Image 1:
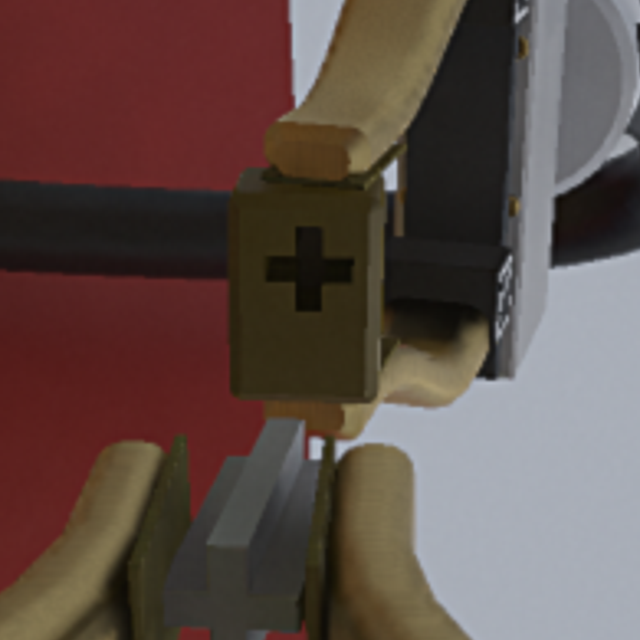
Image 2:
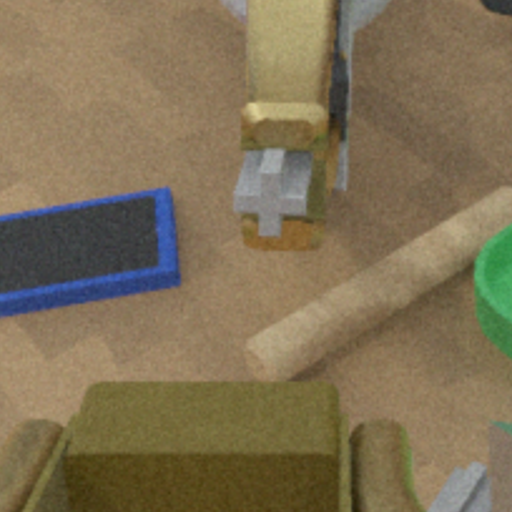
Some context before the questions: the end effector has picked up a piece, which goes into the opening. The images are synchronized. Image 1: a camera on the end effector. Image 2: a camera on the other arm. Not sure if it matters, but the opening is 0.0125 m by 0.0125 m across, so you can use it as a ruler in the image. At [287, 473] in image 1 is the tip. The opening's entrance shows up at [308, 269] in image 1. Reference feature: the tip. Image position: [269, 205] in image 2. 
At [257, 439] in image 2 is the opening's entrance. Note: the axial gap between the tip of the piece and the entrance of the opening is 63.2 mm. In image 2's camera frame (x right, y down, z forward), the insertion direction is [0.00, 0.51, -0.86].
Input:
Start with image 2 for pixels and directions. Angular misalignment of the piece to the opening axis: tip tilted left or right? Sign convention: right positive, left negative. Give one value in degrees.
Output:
-2

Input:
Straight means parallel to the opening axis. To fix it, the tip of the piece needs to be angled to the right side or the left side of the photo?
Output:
It needs to be angled to the right side.

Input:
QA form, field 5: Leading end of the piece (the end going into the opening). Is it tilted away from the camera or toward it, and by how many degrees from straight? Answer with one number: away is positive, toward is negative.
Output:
-5°

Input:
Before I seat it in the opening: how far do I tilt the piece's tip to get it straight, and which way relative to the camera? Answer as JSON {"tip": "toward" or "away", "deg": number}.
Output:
{"tip": "away", "deg": 5}

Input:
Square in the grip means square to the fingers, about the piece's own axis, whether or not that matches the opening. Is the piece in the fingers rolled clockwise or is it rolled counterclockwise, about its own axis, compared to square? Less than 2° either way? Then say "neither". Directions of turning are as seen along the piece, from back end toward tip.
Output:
neither

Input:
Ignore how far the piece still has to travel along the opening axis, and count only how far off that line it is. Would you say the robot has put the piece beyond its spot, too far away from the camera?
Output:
No

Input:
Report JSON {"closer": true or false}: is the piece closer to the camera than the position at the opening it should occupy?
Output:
{"closer": true}

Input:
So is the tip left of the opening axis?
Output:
Yes

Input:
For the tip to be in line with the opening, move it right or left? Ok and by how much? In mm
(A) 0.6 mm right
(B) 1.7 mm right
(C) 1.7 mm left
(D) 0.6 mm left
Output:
B
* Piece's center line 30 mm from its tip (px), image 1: [228, 612]
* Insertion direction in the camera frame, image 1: [0.03, -0.34, 0.94]
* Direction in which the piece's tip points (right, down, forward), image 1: [0.11, -0.31, 0.94]
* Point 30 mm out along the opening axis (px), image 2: [269, 316]
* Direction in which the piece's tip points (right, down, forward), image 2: [-0.03, 0.44, -0.90]
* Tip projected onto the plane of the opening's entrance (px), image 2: [245, 425]
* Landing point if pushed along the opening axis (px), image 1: [323, 280]

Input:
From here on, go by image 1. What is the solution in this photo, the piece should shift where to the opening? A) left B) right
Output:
A
